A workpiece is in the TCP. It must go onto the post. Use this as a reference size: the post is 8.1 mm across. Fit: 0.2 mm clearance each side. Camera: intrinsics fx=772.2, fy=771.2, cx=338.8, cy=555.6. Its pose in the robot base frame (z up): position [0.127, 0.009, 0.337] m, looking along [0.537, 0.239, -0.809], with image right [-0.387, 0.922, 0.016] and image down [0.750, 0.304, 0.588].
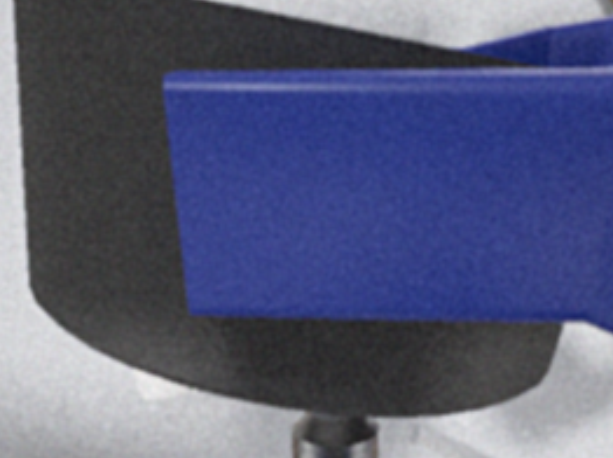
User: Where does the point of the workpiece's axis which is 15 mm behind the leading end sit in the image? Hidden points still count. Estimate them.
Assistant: [327, 108]
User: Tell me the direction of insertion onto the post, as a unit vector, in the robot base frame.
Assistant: [0.92, 0.39, 0.03]
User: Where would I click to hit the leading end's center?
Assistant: [299, 313]
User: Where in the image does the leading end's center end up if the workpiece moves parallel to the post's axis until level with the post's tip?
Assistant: [302, 409]
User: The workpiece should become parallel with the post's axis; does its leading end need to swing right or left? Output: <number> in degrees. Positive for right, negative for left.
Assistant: 10
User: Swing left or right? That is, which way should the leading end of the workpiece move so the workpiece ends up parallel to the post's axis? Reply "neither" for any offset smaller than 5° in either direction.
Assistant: Right
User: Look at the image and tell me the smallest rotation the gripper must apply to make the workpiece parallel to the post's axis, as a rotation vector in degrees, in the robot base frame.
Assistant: [0, 0, 10]
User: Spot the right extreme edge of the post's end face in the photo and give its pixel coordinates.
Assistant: [361, 409]
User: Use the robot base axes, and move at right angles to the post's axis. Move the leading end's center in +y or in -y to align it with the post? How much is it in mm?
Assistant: +y, 2.7 mm
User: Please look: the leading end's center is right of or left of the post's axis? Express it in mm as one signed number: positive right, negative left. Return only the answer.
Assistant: -2.9
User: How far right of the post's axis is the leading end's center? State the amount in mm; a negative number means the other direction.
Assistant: -2.9
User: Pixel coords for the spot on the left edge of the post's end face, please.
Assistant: [308, 410]
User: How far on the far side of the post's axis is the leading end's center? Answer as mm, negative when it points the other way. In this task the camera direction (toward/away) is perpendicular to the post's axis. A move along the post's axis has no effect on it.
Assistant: 0.2
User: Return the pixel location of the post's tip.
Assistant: [335, 409]
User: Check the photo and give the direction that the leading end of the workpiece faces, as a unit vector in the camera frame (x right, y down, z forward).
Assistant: [-0.16, 0.82, 0.55]
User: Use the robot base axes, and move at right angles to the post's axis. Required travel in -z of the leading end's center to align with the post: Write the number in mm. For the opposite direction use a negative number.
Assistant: -0.1
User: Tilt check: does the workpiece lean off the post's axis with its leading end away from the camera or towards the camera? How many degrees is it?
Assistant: 0°
